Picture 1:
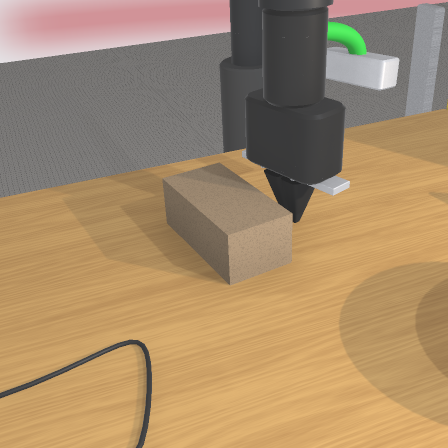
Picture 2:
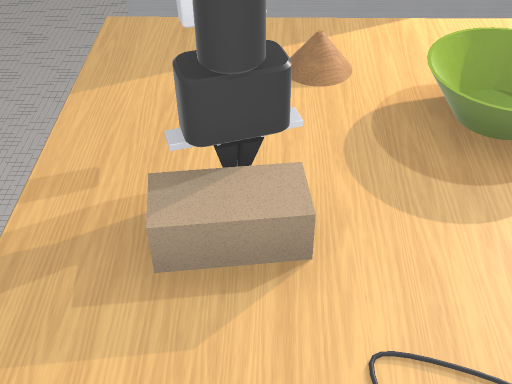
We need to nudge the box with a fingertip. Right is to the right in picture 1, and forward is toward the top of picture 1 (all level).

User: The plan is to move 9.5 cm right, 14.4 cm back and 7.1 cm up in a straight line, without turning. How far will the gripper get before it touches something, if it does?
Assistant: All the way
